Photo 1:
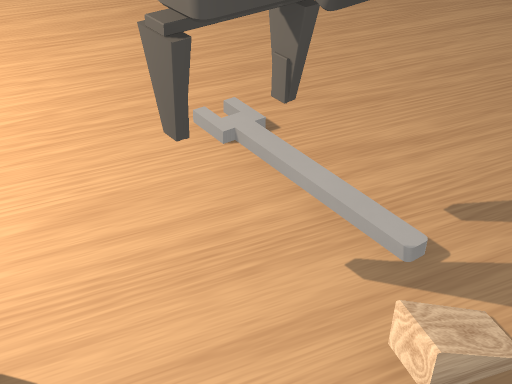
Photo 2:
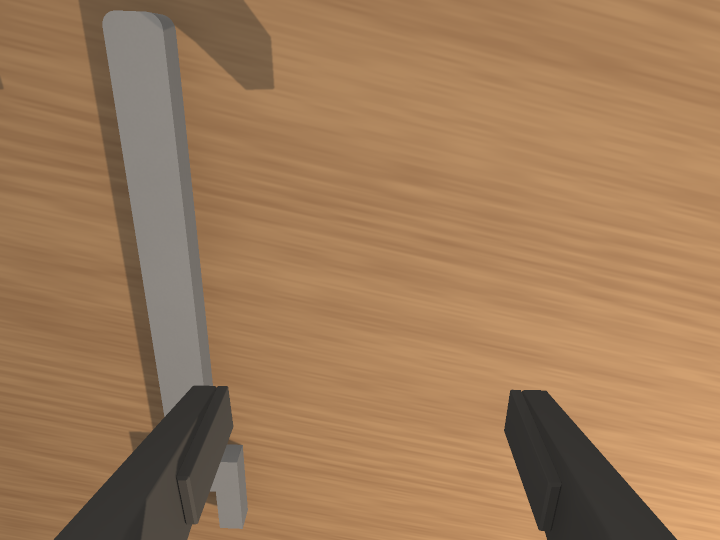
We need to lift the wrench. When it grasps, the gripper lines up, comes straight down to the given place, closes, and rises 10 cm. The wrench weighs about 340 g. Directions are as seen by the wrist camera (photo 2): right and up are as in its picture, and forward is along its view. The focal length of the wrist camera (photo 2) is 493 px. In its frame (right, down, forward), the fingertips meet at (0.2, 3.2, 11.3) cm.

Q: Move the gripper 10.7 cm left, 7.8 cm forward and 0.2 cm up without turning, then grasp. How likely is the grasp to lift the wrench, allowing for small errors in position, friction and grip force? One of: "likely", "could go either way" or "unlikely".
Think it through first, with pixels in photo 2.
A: Open fingertips: (9, 346) and (169, 348)
Their height above the table: 0.7 cm
Way in: a finger hits the wrench at (165, 340).
Answer: unlikely

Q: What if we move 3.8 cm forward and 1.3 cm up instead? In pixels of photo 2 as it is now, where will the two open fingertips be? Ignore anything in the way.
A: (263, 328) and (469, 330)

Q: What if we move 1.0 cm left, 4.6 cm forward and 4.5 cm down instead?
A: (238, 504) and (433, 508)

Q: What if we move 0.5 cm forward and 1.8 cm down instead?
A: (237, 476) and (499, 480)

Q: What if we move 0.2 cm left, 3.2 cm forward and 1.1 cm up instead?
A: (254, 337) and (469, 339)

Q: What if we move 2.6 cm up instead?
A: (231, 292) and (506, 294)

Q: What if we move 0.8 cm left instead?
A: (197, 405) and (472, 409)

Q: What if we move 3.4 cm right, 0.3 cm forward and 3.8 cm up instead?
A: (377, 242) and (647, 244)

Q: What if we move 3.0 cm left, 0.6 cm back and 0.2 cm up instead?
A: (86, 403) and (375, 407)
